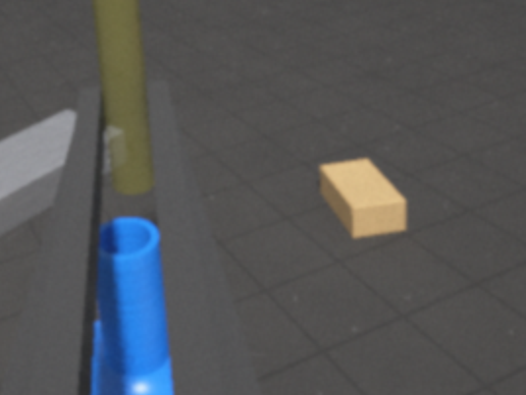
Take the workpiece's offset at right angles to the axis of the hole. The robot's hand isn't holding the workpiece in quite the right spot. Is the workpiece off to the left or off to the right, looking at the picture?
It's off to the right.

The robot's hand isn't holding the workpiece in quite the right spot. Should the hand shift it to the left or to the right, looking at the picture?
It should shift it to the left.

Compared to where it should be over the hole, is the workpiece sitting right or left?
right

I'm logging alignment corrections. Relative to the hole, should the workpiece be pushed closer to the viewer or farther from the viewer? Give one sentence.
It should be pushed closer to the viewer.
